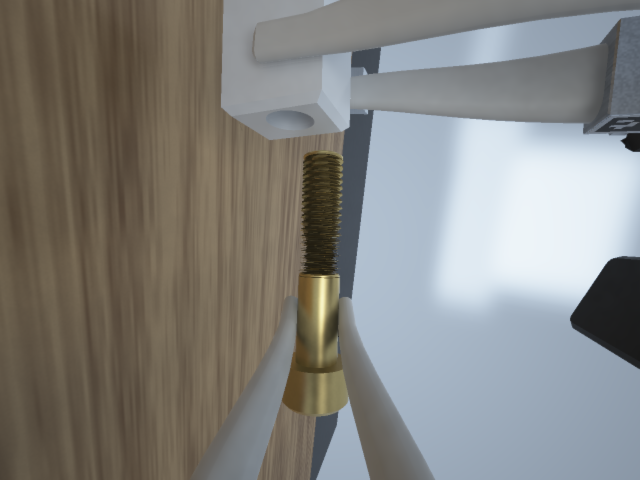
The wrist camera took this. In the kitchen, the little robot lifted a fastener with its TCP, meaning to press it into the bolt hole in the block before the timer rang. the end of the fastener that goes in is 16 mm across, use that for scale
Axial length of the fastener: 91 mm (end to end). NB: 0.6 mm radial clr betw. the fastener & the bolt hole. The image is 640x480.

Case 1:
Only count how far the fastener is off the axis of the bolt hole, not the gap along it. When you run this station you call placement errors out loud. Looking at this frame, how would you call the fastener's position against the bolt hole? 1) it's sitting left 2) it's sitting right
2
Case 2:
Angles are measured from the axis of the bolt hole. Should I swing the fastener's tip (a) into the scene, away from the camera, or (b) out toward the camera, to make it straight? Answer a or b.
b
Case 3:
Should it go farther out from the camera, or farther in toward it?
Farther in toward the camera, 8 mm.
